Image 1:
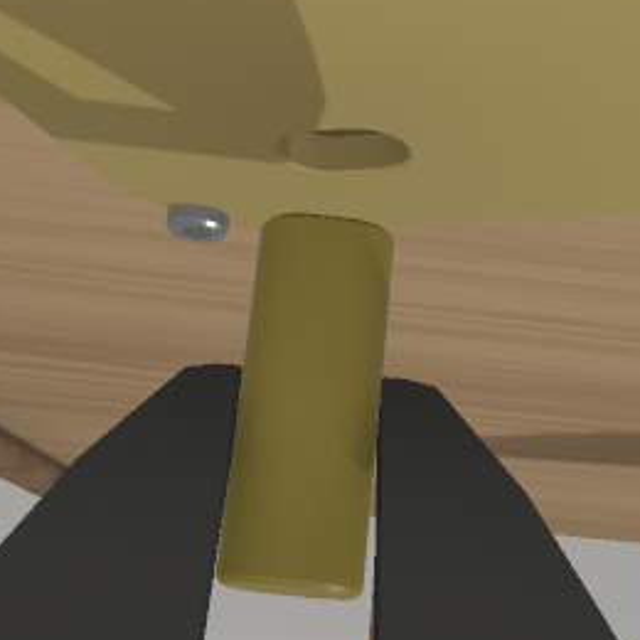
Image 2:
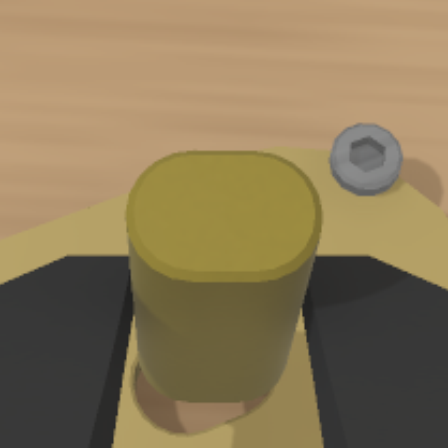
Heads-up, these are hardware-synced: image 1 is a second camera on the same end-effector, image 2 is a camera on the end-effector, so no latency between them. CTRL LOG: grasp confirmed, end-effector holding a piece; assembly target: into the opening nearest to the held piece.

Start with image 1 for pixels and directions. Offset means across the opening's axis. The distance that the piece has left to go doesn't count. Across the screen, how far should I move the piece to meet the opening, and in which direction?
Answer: 1 mm to the right
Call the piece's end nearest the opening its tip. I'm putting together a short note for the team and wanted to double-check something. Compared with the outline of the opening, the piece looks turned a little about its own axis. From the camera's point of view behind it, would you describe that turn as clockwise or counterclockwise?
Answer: Clockwise
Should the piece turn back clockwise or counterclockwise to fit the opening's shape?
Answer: counterclockwise
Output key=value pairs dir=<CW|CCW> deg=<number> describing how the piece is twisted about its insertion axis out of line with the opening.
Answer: dir=CW deg=22
